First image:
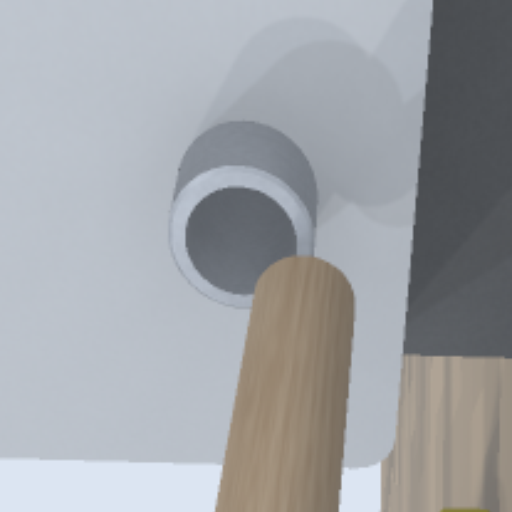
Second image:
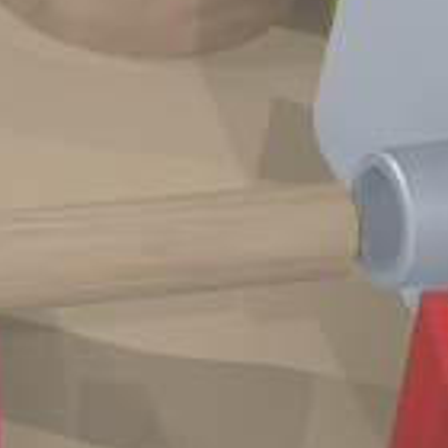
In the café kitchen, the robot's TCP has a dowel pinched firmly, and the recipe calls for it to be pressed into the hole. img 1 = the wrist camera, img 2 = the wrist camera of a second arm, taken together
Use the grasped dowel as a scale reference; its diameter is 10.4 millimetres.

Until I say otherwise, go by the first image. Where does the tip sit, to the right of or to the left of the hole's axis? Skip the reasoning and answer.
right
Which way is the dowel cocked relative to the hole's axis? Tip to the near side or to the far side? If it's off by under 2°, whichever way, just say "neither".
neither
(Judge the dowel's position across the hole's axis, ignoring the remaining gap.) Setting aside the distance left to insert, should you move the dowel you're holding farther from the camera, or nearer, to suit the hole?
Nearer
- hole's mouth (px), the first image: [241, 243]
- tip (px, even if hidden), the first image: [304, 300]
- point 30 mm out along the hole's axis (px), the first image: [216, 442]
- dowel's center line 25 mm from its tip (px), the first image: [283, 465]
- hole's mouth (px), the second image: [378, 220]
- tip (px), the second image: [342, 228]
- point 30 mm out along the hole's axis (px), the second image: [97, 260]
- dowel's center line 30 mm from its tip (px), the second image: [74, 255]
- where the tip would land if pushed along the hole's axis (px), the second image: [345, 228]
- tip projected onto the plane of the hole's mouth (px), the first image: [305, 298]
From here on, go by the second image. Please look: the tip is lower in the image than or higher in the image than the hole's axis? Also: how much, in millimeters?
0 mm
